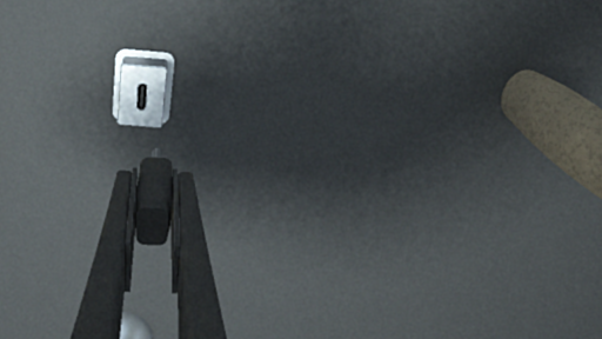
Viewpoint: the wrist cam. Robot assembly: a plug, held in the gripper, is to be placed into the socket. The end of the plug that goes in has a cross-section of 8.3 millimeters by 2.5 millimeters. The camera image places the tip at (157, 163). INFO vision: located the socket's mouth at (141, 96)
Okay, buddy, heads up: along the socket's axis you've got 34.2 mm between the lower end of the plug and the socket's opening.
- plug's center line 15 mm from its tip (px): (154, 193)
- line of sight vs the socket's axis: 22°
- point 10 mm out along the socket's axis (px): (140, 110)
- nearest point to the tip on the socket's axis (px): (135, 148)
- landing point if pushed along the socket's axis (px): (159, 109)
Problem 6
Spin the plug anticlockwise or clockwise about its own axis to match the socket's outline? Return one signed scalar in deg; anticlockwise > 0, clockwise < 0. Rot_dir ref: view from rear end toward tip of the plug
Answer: -3
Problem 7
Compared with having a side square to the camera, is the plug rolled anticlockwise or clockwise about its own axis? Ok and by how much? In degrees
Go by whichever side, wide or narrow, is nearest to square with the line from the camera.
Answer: 2° anticlockwise
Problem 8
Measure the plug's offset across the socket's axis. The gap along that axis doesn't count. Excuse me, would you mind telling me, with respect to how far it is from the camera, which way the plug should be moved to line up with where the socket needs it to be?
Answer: Nearer the camera
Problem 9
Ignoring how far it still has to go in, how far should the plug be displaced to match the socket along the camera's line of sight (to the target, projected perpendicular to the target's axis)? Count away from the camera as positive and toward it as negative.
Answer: -3.5 mm
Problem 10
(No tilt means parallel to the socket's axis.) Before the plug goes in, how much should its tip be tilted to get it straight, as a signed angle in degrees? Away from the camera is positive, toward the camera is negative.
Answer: -2°
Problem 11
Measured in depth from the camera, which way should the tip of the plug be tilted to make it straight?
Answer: Toward the camera
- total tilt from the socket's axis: 2°
